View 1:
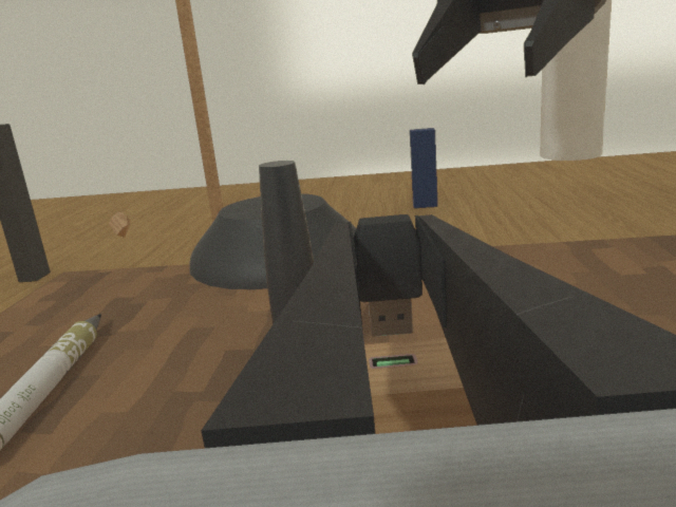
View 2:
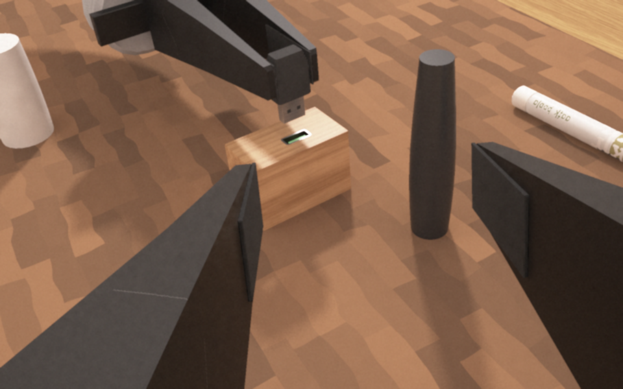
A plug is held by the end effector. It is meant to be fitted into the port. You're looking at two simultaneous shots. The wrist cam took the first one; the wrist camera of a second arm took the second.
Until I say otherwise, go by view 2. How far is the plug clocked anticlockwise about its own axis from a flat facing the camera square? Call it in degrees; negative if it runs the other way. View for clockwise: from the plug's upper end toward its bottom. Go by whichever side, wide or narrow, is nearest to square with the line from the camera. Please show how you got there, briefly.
Across its bottom, its midline runs from [281, 122] to [303, 113]
Square to the camera, that would run from [279, 119] to [305, 116]
So it's rolled about 29° anticlockwise
Answer: 29
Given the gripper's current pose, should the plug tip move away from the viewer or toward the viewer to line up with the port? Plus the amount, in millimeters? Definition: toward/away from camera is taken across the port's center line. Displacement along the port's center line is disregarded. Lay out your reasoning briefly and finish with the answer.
View 2: bottom at [292, 117], port at [296, 137]
View 1: bottom at [391, 331], port at [393, 361]
Let g be the gap along the axis, d the offset away from view 2's camera, and s the offset to the right in view 2
s ≈ -0.6 mm
In view 2 it looks 9.2 mm out along the axis: 0.83 g + 0.55 d = 9.2
In view 1 it looks 8.3 mm out along the axis: 0.87 g - 0.45 d + 0.21 s = 8.3
Solving: g = 10.3 mm, d = 1.2 mm
Answer: 1.2 mm toward
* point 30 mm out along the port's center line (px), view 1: [386, 266]
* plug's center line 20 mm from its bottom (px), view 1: [387, 267]
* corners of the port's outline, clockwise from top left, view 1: [371, 358], [412, 355], [415, 363], [372, 367]
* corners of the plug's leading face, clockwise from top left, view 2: [279, 120], [300, 111], [305, 115], [284, 124]
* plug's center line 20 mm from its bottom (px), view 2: [288, 80]
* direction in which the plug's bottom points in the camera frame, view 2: [0.08, 0.78, 0.62]
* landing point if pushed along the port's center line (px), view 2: [294, 136]
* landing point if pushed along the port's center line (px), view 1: [393, 363]
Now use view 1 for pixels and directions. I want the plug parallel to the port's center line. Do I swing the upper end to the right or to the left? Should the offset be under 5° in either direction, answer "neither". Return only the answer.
neither
